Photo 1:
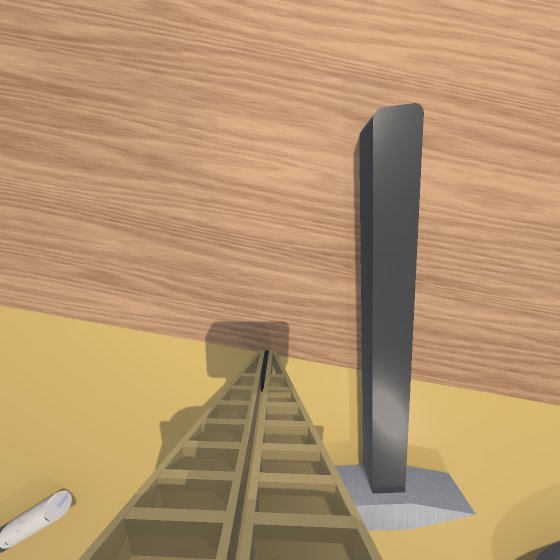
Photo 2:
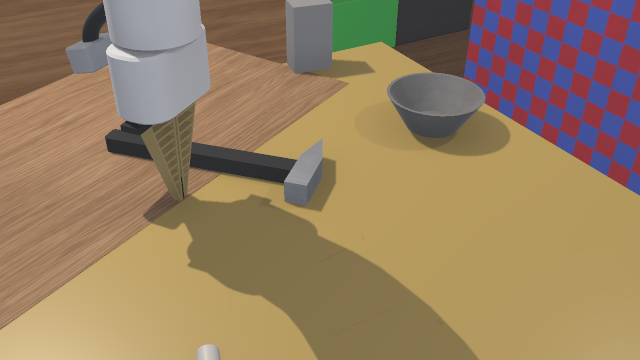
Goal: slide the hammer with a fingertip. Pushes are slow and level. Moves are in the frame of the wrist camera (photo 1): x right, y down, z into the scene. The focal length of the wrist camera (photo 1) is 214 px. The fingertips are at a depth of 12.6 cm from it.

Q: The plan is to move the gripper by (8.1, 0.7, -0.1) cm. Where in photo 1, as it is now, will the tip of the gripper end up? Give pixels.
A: (405, 368)

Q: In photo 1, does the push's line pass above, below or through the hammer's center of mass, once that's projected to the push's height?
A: Above it

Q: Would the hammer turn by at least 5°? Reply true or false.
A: true
